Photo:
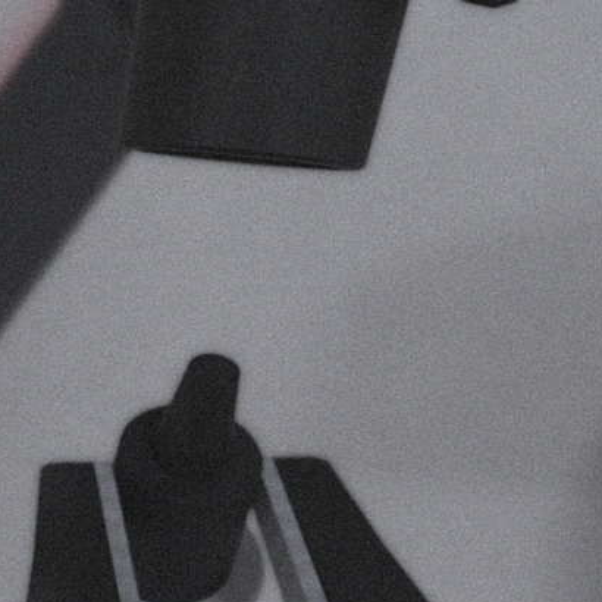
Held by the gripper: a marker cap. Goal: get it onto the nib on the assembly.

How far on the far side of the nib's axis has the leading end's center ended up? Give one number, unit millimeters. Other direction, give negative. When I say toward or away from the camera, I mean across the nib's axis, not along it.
7.9
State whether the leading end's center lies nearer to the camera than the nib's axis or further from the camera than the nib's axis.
Further
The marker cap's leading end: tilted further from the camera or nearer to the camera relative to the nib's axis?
Nearer
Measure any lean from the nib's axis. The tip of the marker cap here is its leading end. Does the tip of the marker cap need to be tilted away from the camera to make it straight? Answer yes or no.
yes
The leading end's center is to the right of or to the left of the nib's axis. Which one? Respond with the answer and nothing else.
Left
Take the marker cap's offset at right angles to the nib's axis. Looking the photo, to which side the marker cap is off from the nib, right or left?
Left
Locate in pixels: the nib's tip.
(214, 369)
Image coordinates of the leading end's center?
(236, 159)
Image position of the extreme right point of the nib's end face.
(241, 375)
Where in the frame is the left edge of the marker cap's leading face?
(117, 148)
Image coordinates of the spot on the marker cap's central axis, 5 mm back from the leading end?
(251, 87)
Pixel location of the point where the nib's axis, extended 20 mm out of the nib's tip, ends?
(282, 132)
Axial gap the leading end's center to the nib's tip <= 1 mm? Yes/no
No
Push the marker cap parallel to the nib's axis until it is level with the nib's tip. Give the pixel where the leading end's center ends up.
(198, 310)
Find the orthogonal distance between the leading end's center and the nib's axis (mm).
8.3 mm
